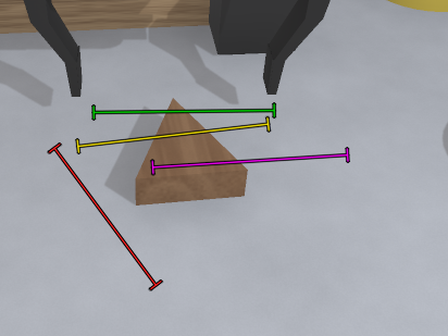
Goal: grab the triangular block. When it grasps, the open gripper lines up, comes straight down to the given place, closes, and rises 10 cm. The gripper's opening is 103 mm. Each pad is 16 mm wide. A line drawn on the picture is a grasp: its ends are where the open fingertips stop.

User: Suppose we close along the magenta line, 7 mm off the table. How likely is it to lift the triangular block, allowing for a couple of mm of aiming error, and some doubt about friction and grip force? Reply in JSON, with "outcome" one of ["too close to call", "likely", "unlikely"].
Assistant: {"outcome": "unlikely"}
